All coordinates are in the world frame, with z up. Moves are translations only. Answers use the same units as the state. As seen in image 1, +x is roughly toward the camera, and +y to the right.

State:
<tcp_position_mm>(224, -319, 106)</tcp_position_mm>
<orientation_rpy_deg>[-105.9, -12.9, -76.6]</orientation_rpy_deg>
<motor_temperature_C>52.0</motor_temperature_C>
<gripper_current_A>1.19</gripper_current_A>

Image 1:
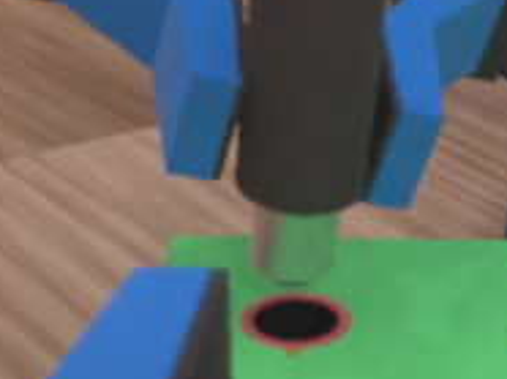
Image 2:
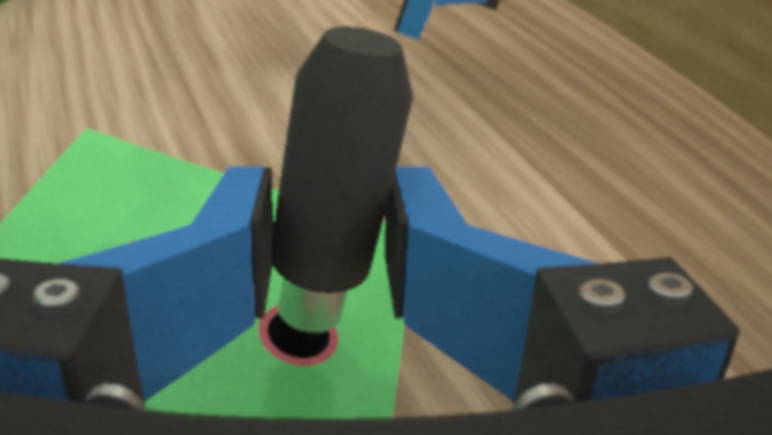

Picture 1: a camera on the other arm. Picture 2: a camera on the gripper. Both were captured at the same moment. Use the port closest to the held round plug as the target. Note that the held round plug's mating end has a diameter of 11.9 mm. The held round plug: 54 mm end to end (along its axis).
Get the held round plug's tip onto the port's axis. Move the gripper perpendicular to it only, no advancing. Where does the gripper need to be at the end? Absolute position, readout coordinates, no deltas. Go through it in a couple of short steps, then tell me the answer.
Now at (224, -319, 106)
Move by (1, 1, 0)
x: 224 + 1 = 225
y: -319 + 1 = -318
z: 106 + 0 = 106
Answer: (225, -318, 106)
